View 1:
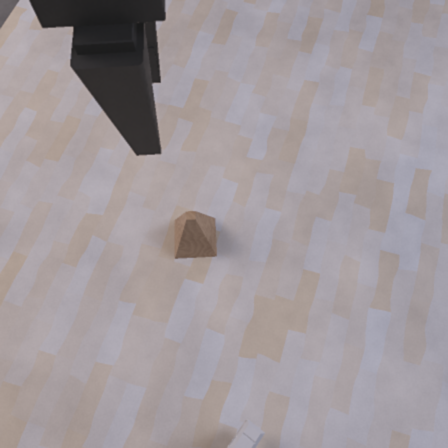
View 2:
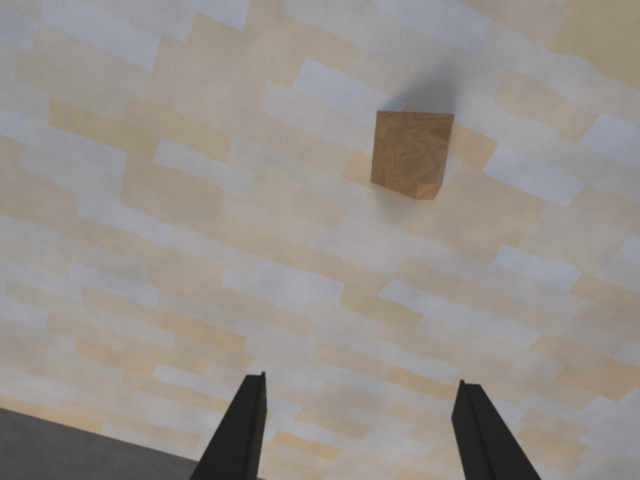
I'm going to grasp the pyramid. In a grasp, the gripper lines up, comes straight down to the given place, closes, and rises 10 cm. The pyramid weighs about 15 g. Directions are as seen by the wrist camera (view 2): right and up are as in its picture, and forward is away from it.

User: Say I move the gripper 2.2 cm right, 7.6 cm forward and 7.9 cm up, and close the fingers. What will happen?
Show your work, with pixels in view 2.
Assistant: Open fingertips: (340, 145) and (458, 149)
Their height above the table: 2.9 cm
Way in: clear.
The fingers overlap it by 1.6 cm from their tips.
Width at the pads: 1.7 cm
Once gripped, the pads press on it about 20° from head-on.
Weight: about 15 g
Center of mass: (414, 160), 0.6 cm horizontally from the middle of where it's gripped
The pads can hold that.
Answer: It's held firmly, and lifts cleanly.
